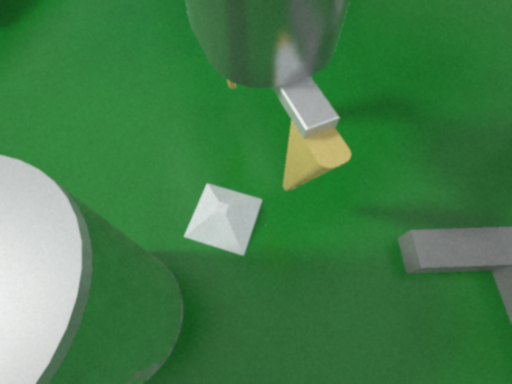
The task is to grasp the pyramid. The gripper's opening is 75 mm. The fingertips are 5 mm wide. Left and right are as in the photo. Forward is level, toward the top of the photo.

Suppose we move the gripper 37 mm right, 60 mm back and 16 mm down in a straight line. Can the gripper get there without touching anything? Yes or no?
Yes
